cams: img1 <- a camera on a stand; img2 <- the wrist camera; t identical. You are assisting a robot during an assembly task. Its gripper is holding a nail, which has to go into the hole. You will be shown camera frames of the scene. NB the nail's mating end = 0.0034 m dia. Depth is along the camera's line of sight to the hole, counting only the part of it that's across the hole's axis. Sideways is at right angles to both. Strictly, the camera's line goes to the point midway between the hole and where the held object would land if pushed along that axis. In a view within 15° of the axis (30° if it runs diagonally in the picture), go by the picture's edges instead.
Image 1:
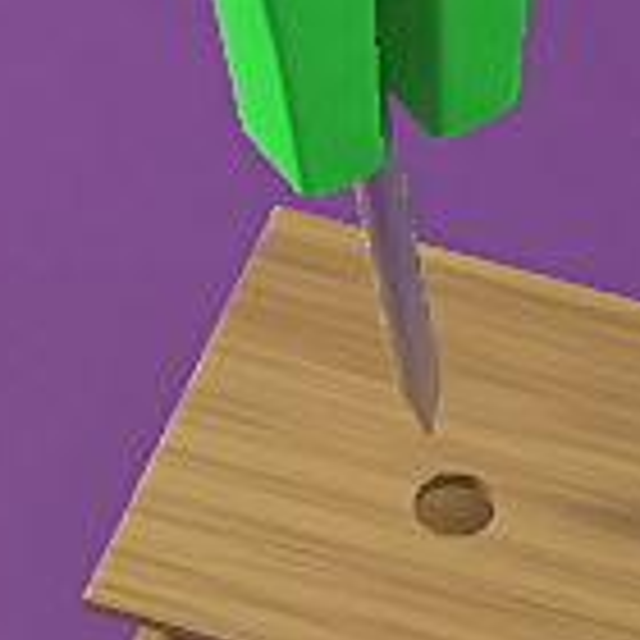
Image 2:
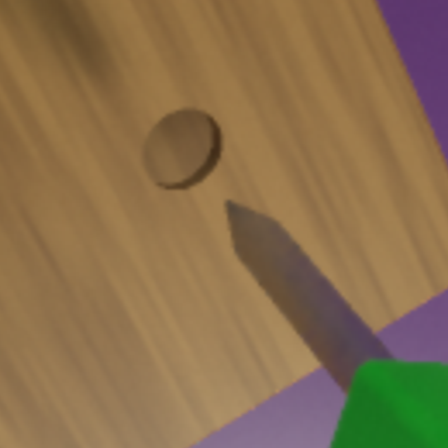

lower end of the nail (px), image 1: [429, 433]
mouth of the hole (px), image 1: [454, 504]
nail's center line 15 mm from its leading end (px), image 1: [397, 273]
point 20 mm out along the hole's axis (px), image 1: [456, 329]
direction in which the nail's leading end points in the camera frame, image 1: [0.17, 0.76, 0.63]
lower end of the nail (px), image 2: [228, 203]
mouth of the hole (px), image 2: [182, 149]
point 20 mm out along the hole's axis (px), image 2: [315, 227]
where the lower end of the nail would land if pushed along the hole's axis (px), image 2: [188, 178]
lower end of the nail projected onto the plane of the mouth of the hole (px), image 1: [429, 491]
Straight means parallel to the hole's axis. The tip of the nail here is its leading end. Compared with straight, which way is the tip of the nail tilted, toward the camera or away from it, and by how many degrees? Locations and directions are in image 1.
Toward the camera, 10°
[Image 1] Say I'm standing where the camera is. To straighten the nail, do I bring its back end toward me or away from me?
Toward
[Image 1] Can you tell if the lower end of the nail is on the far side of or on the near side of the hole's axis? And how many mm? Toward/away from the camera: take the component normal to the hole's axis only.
1 mm to the far side
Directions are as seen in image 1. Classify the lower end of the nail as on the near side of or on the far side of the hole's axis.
far side
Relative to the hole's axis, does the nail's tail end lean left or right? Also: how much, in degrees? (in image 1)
9° left
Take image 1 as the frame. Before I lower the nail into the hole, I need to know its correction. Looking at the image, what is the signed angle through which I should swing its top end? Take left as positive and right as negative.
-9°
